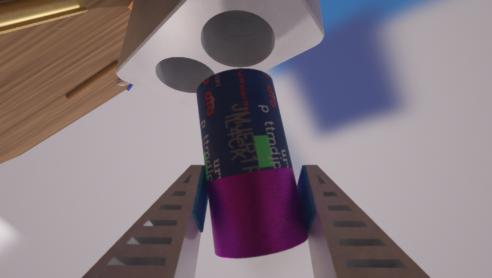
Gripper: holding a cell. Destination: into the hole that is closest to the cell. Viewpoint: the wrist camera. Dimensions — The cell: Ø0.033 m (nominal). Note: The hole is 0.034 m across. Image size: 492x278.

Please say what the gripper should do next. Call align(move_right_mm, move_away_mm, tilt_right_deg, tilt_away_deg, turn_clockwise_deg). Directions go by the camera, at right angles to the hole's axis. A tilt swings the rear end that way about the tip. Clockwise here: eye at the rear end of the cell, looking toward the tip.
align(0.7, -1.8, -10, -3, 0)
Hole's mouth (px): (238, 43)
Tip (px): (235, 90)
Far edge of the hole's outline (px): (237, 67)
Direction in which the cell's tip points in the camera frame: [-0.17, -0.95, 0.27]
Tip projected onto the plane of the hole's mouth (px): (236, 46)
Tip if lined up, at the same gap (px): (237, 88)
